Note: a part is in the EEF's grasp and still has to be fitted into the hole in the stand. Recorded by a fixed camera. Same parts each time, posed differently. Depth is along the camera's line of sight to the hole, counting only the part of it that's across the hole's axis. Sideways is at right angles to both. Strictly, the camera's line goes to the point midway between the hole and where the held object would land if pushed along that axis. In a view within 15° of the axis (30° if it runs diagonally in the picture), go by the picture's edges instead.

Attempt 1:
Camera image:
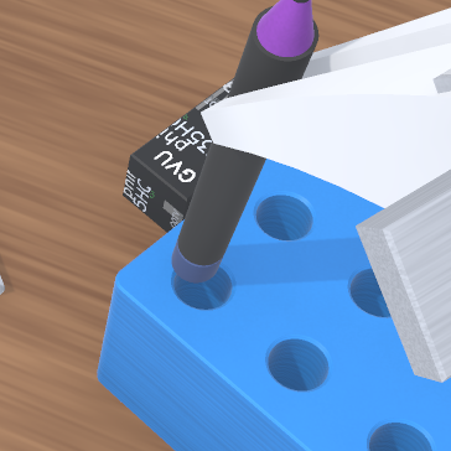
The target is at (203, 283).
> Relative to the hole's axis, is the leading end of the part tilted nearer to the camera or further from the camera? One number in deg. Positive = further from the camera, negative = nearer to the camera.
10
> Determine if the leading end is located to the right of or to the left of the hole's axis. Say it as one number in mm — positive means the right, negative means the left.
-3.7
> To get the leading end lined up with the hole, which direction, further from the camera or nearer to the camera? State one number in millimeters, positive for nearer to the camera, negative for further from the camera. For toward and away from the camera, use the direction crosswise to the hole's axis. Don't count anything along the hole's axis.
3.3
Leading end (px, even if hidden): (194, 262)

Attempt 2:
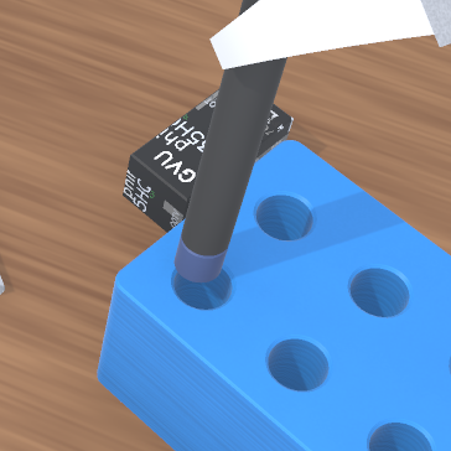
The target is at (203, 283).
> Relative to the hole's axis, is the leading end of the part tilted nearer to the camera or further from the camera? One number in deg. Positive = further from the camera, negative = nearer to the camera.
-5
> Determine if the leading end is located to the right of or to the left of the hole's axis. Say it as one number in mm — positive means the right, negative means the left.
-2.8
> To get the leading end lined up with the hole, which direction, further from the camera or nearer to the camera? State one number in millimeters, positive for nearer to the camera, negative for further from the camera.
4.2
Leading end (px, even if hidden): (197, 266)

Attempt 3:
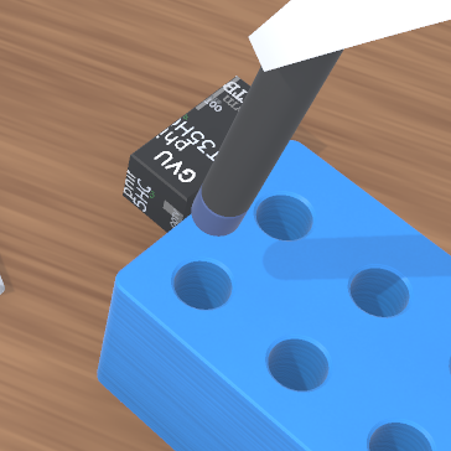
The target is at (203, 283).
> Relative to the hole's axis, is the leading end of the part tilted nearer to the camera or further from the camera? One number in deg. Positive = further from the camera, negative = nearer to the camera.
10
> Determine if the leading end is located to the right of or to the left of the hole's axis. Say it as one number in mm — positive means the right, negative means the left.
-2.0
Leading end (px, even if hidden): (215, 214)

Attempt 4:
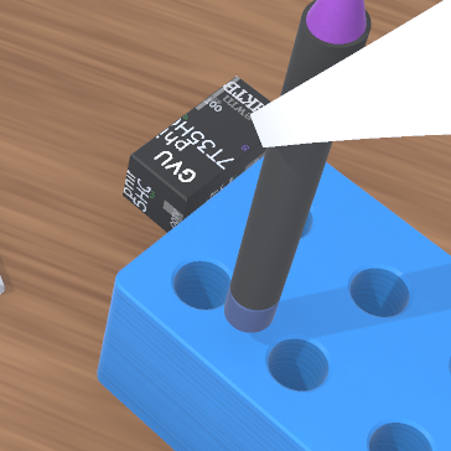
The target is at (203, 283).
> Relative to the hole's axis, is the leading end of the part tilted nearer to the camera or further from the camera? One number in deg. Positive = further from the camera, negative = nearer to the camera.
3
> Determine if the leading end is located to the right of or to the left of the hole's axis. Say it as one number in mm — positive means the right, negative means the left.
13.2
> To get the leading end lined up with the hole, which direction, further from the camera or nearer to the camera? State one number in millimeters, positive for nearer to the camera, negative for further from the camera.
-10.9
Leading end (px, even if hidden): (248, 313)

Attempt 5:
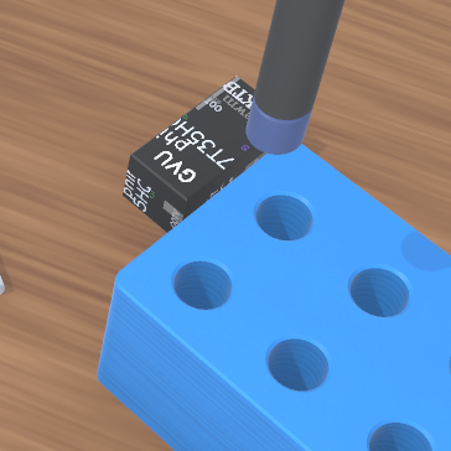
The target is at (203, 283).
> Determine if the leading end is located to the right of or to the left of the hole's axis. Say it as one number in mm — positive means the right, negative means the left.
5.3
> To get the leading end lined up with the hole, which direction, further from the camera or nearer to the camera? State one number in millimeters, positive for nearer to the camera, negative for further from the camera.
-3.9
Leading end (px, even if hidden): (274, 135)

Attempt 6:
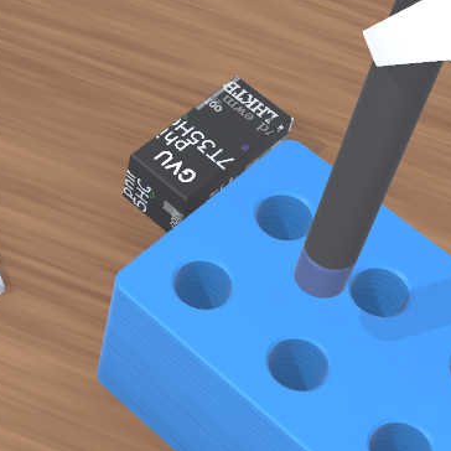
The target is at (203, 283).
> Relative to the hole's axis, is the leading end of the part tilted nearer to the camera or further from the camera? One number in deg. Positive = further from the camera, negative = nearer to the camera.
-3
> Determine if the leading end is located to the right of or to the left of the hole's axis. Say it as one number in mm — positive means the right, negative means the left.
26.3
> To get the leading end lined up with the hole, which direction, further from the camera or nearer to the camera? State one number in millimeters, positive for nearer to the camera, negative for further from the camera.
-8.4
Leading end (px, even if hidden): (319, 279)

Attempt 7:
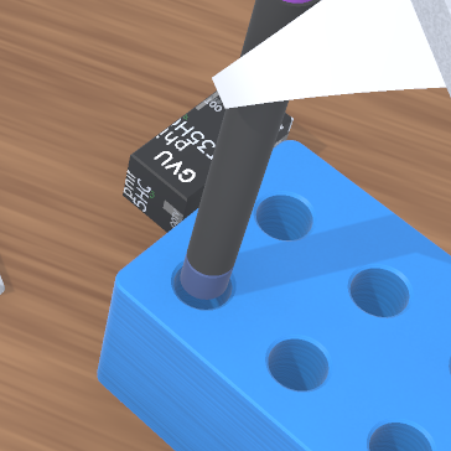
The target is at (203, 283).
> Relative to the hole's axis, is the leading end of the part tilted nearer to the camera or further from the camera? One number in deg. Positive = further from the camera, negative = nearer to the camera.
0
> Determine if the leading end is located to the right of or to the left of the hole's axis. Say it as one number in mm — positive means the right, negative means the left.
-0.1
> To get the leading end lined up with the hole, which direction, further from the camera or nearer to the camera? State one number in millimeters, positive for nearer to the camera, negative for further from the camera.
0.1
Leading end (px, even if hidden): (203, 281)

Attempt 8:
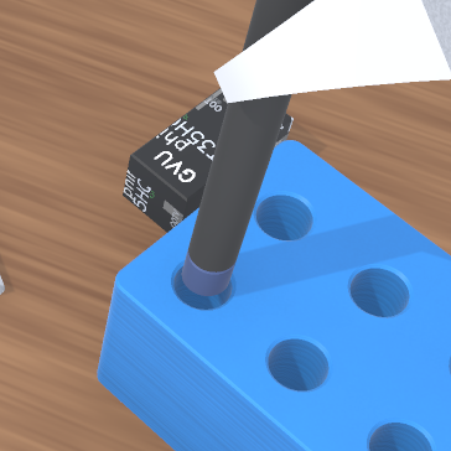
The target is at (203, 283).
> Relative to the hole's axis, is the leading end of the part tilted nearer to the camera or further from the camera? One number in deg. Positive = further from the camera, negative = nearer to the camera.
0
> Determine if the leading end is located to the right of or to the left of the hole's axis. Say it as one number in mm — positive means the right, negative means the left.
0.0
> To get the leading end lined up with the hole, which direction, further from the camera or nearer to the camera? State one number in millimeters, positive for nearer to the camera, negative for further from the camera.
0.0
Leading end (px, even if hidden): (205, 278)
